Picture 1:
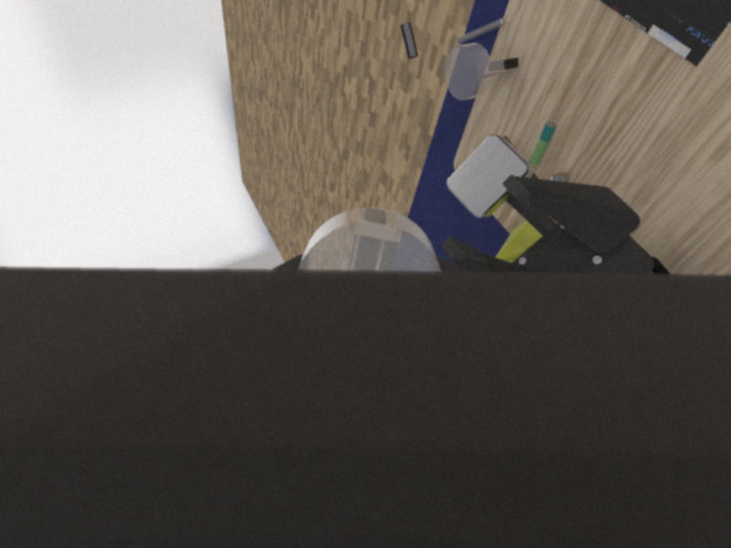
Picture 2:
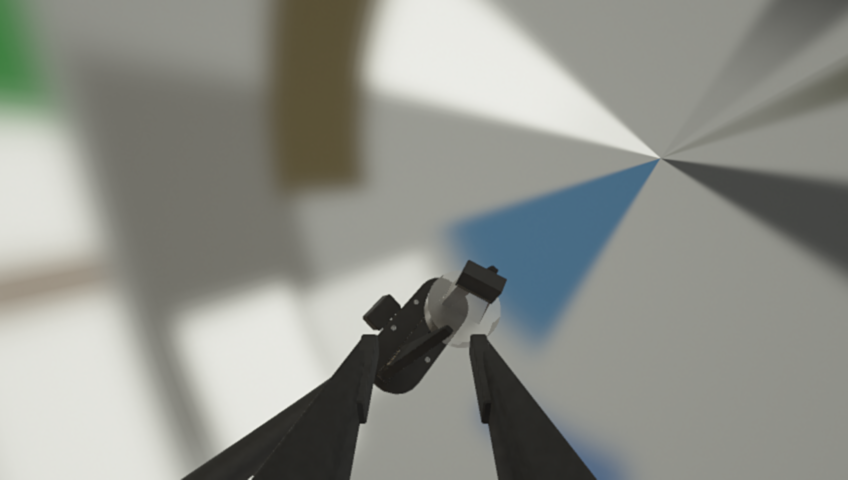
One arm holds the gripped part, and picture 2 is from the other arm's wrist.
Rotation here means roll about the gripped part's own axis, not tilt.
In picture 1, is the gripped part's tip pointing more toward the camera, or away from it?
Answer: Away
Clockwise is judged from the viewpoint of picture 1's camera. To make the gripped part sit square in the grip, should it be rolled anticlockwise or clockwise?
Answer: Anticlockwise
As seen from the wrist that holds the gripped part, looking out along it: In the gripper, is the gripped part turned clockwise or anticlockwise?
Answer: Clockwise
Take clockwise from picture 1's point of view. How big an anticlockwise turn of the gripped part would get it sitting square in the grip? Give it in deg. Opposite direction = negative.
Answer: 11
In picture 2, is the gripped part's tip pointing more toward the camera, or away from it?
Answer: Toward
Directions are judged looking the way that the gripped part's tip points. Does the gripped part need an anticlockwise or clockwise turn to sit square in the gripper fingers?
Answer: Anticlockwise
